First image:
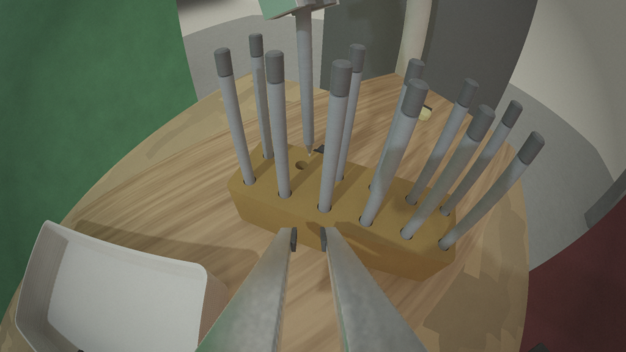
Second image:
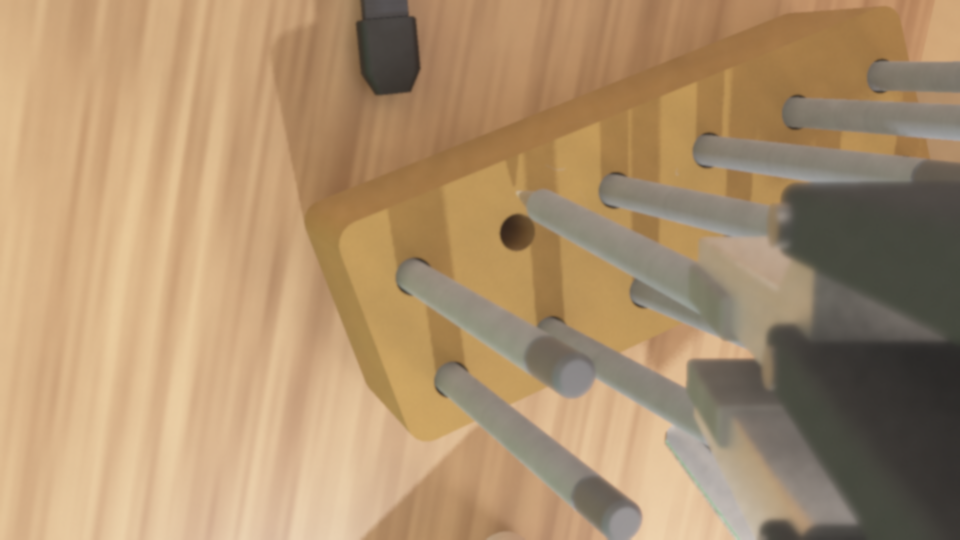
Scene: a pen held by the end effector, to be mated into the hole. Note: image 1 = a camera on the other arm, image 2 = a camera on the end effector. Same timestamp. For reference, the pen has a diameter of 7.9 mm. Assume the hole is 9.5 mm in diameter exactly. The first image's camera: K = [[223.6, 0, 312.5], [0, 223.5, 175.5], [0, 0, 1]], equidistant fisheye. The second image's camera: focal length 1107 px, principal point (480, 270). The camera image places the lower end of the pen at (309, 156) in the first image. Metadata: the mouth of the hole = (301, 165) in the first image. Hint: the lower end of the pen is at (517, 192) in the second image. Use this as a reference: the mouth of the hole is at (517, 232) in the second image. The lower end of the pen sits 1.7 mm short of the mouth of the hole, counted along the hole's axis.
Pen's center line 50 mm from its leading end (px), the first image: (307, 102)
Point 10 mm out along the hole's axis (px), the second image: (532, 238)
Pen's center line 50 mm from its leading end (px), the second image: (606, 239)
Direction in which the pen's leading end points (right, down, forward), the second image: [-0.34, -0.26, 0.91]
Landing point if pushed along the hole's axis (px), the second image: (514, 192)
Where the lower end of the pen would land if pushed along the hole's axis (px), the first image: (309, 157)

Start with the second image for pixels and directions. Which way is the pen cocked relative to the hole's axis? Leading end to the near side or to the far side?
Near side

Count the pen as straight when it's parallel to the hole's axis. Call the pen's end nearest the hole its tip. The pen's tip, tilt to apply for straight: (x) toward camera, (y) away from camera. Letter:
y

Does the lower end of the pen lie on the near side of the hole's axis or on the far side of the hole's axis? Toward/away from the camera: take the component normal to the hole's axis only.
Near side

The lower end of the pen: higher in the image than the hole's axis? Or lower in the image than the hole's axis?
Higher

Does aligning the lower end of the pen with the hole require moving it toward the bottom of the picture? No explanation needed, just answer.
Yes

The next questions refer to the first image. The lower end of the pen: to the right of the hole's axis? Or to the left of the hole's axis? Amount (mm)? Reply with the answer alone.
Right, 6.1 mm

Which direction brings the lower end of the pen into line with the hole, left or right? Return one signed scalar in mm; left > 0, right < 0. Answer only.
+6.1
